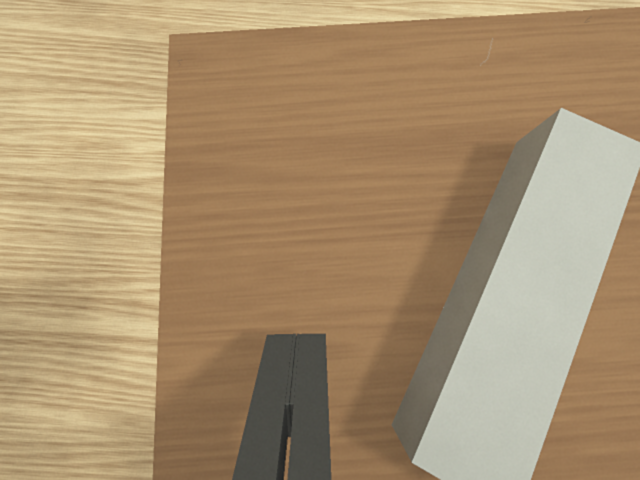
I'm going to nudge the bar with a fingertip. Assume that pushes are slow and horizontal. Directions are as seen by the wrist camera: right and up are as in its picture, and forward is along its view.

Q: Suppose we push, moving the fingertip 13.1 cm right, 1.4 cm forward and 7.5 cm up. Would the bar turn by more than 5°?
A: Yes.

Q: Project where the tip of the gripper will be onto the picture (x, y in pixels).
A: (583, 174)

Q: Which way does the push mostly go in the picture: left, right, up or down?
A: right
